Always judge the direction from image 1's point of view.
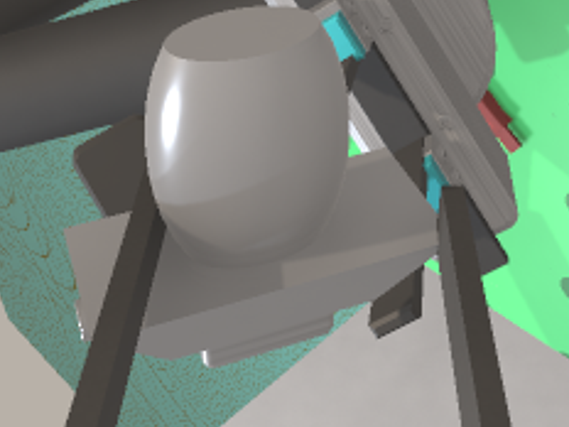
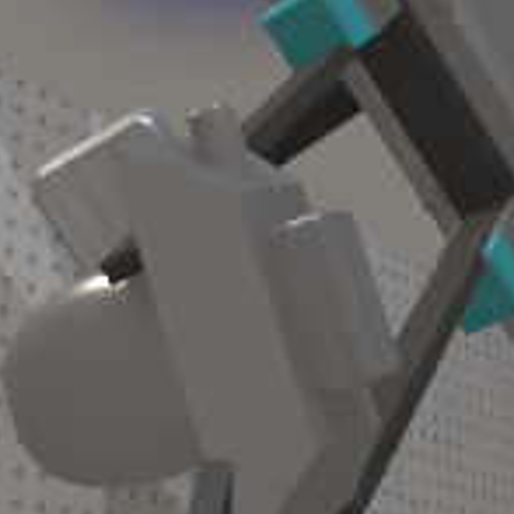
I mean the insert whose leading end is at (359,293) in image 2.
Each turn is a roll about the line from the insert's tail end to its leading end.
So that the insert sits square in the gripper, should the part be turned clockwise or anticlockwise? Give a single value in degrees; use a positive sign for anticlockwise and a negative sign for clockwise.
-22.6

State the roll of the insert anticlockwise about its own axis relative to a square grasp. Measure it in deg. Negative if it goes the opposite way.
22.6
